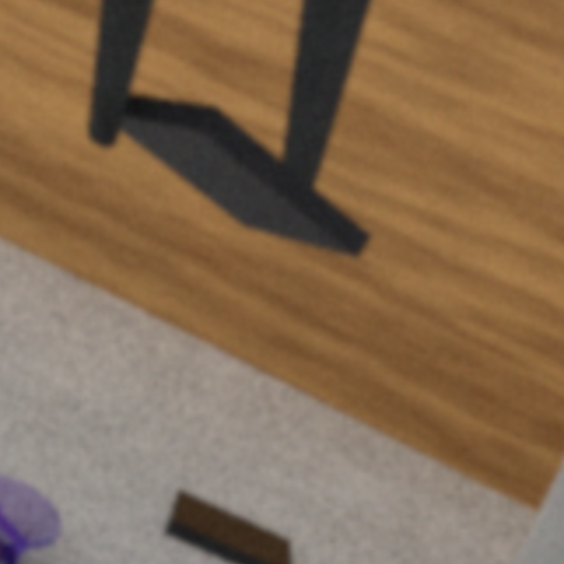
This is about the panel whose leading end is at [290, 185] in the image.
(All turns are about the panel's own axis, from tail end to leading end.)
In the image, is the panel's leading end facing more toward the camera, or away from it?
Toward
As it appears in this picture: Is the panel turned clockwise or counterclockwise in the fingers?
Clockwise
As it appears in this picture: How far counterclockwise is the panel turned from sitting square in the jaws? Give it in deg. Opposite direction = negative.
-10
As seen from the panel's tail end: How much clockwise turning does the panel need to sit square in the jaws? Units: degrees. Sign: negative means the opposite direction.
10
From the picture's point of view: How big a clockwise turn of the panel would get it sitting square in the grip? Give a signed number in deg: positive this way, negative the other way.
-10
